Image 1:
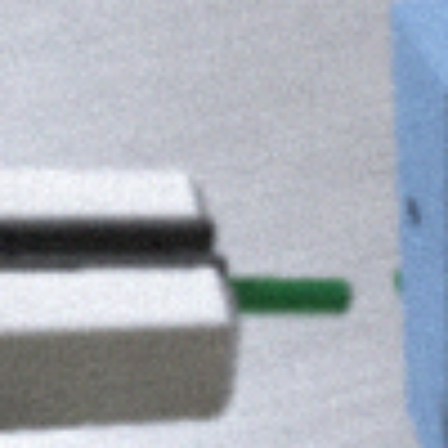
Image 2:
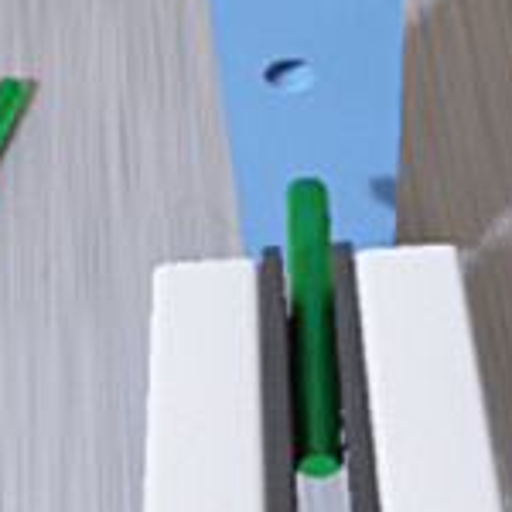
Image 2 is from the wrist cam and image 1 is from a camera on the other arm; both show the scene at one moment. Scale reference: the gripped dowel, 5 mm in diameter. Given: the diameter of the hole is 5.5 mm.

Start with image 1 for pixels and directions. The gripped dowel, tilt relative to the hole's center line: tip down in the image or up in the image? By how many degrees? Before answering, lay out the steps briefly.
Tip at (348, 297)
10 mm back along its center line: (273, 296)
If it were straight, that would be at (273, 313)
The difference has a component of 17.1 px up in the image
At about 7.91 px/mm, that's 17.1 / 7.91 = 2.2 mm
Its rear end leans asin(2.2 / 10) = 13° that way, so its tip points down in the image
Answer: down, 13°

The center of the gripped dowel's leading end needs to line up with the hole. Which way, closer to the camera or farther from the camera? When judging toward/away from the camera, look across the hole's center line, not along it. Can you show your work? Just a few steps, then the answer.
Image 1: tip at (348, 297), hole at (415, 220)
Image 2: tip at (307, 188), hole at (289, 75)
Let g be the gap along the axis, d the offset away from image 1's camera, and s the offset downward in image 1
s ≈ 7.7 mm
In image 1 it looks 10.4 mm out along the axis: 0.97 g + 0.23 d - 0.01 s = 10.4
In image 2 it looks 1.2 mm across the axis (right is positive): -0.76 d + 0.64 s = 1.2
Solving: g = 9.6 mm, d = 4.9 mm
Answer: closer

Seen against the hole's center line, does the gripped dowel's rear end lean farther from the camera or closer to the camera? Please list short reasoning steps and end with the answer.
If it were straight, the gripped dowel would be seen about 81° from end-on
It's seen about 72° from end-on
Its rear end leans 81 - 72 = 9° closer to the camera, so its tip points farther from the camera
Answer: closer
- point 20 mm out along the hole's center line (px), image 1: (259, 253)
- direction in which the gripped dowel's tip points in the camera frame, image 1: [0.93, -0.03, 0.36]
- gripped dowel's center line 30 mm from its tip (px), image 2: (315, 387)
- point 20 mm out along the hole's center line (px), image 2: (299, 224)
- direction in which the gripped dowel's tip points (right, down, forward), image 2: [-0.04, -0.67, 0.74]
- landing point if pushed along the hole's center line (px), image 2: (302, 121)
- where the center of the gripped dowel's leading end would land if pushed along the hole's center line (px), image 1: (419, 281)
